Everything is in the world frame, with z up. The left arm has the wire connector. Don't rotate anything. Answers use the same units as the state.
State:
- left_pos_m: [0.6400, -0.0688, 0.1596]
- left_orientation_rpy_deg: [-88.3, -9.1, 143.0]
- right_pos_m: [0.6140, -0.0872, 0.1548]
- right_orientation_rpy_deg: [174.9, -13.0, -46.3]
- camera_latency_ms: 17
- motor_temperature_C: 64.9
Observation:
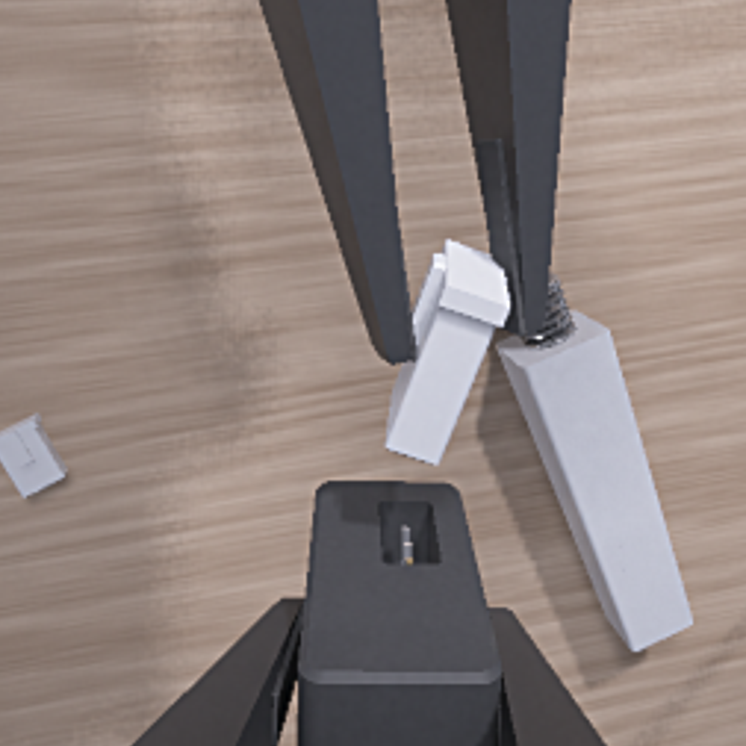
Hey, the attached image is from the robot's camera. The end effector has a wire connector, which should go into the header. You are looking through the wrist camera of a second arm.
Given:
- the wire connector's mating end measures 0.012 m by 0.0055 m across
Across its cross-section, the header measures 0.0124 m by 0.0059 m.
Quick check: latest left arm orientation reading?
[-88.3, -9.1, 143.0]
